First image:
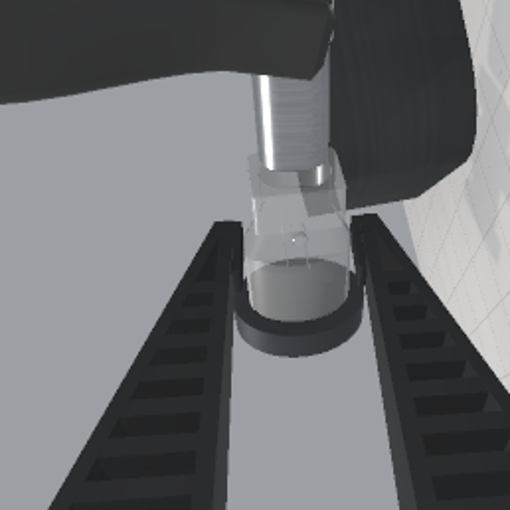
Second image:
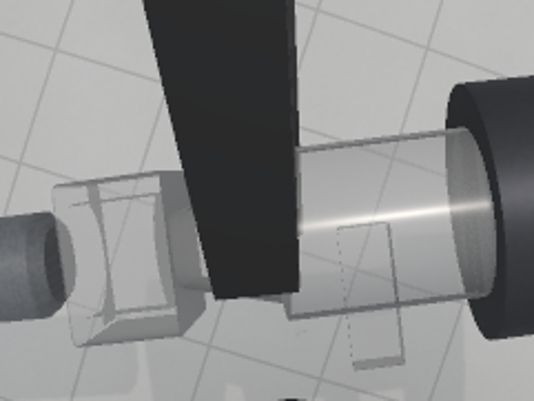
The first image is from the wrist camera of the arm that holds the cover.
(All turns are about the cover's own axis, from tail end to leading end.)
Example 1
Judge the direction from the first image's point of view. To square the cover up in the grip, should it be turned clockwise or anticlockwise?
clockwise
